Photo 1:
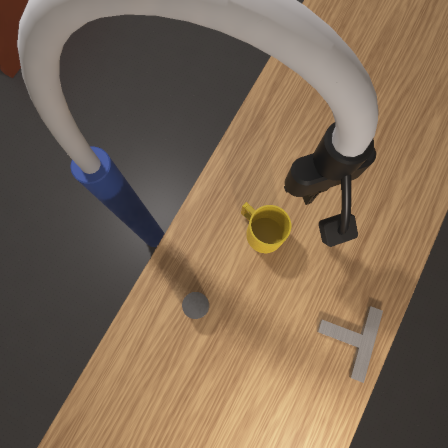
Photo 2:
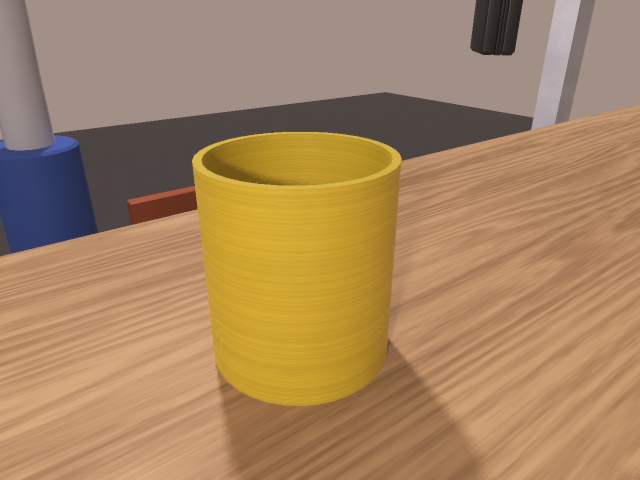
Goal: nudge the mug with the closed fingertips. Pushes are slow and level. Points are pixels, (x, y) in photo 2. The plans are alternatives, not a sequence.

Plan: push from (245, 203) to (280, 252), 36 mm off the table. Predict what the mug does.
It slides along with almost no turn.

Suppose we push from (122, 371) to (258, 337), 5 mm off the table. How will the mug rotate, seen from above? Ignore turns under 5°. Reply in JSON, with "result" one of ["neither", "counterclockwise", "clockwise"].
{"result": "neither"}

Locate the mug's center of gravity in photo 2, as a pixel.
(295, 265)

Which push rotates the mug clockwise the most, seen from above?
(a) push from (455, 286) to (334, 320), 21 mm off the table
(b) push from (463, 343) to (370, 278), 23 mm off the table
(a)
